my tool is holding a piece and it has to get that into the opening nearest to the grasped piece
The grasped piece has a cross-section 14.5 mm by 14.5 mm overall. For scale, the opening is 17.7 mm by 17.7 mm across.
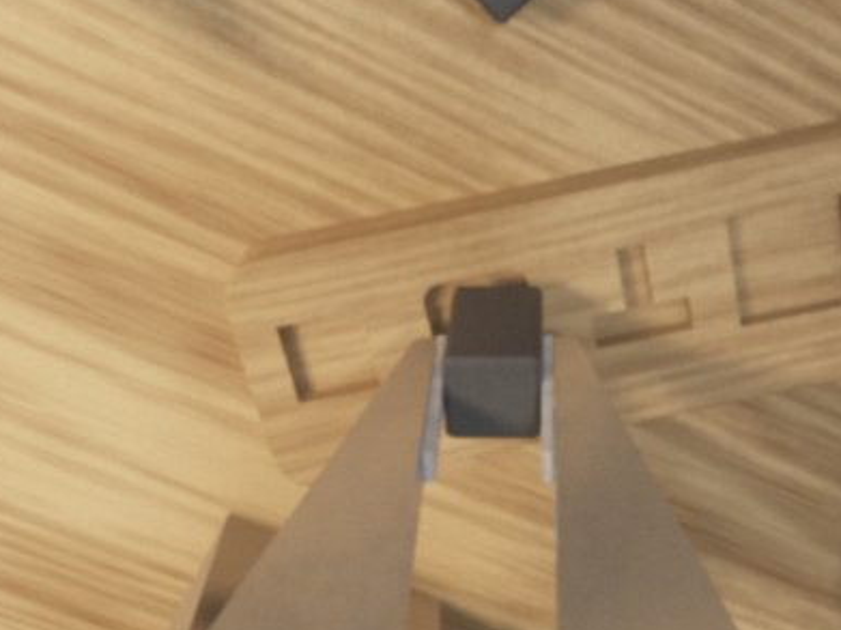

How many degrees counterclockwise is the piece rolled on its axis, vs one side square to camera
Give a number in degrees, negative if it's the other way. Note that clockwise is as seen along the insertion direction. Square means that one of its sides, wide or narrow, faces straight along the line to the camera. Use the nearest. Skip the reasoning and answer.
5
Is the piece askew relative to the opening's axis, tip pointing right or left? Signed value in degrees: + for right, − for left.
5
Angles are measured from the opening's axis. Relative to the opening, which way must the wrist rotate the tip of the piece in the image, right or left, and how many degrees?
Left, 5 degrees
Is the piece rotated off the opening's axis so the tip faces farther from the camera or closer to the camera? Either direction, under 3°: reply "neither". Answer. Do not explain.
Closer
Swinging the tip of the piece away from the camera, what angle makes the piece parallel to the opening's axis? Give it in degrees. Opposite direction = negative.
9
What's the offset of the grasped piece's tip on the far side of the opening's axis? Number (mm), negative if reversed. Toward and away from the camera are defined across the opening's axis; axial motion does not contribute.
-2.2
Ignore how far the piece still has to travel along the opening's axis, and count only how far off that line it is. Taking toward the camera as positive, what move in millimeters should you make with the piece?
-2.2 mm
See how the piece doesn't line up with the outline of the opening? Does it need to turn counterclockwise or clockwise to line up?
counterclockwise
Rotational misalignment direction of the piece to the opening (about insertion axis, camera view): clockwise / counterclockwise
clockwise
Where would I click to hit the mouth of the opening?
[483, 325]
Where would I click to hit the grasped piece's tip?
[498, 322]
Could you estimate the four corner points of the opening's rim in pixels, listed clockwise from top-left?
[419, 287], [524, 266], [544, 361], [443, 382]
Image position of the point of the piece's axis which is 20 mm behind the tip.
[492, 389]
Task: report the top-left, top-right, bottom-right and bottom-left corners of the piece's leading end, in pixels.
[458, 287], [537, 288], [537, 355], [461, 354]
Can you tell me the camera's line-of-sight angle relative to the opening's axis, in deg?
22°
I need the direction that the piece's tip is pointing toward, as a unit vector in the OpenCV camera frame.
[0.01, -0.50, 0.86]
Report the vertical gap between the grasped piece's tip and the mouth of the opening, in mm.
4.5 mm
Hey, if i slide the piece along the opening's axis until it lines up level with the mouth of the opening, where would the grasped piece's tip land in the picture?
[497, 312]
